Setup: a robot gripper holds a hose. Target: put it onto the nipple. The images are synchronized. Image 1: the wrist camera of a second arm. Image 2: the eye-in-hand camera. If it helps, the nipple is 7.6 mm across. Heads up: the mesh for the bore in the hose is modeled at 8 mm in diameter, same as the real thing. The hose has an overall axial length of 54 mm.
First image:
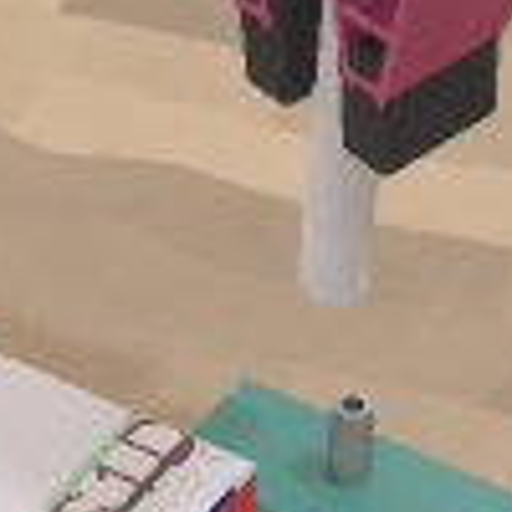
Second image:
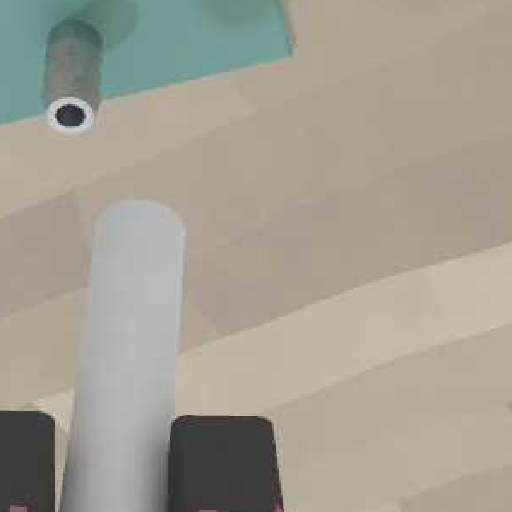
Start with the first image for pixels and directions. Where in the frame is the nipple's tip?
x=352, y=404

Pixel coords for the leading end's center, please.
x=332, y=283

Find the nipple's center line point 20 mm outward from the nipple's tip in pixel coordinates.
x=359, y=301

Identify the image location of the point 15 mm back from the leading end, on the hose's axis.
x=341, y=202

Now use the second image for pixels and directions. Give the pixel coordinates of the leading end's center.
x=140, y=229

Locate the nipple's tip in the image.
x=70, y=115

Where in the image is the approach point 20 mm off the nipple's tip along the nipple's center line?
x=63, y=232

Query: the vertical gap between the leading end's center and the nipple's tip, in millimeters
16.8

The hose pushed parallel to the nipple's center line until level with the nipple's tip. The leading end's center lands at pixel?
x=140, y=132

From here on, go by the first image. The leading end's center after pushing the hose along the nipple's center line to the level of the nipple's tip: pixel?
x=328, y=368

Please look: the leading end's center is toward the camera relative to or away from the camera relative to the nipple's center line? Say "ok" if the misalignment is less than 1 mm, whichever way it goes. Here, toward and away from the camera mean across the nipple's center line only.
Away

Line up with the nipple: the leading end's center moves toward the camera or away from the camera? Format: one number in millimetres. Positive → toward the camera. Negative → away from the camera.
8.1

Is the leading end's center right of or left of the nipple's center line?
Left

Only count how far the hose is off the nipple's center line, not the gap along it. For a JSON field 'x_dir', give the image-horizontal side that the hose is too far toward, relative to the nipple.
left

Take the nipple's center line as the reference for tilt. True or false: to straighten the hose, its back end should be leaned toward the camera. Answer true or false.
false

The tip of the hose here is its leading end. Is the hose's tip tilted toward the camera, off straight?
No.

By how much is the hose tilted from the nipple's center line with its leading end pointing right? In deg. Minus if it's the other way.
-3

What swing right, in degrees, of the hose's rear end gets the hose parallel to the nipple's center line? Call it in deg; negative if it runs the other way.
-3
